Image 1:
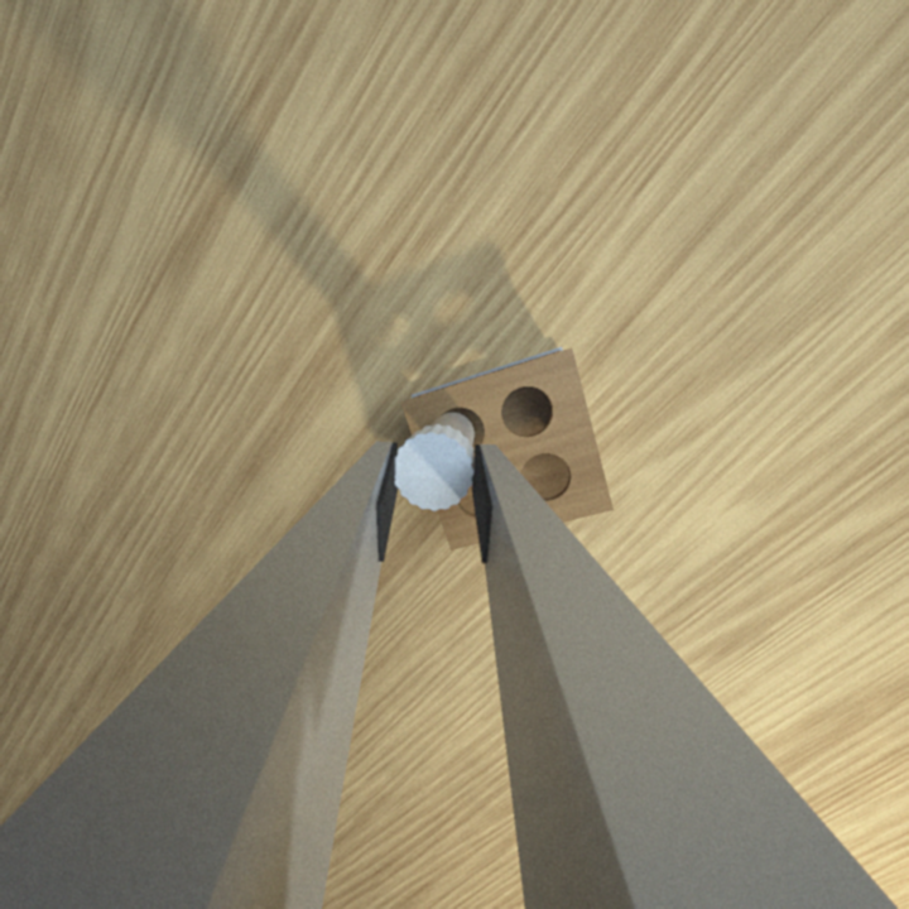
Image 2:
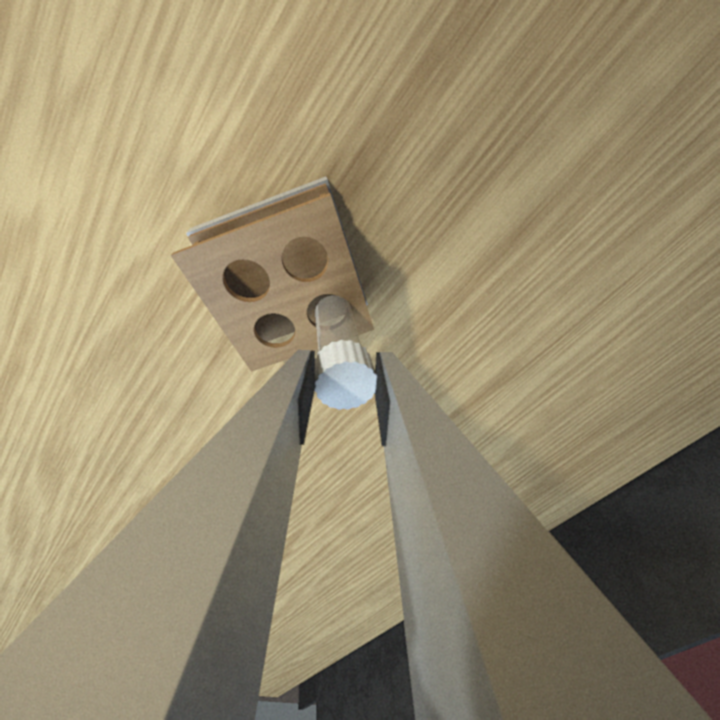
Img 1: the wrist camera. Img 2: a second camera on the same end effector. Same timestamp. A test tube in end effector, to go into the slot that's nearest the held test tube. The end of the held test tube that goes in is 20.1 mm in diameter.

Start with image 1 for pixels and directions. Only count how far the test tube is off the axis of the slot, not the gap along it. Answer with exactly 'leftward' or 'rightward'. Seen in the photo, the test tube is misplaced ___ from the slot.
leftward
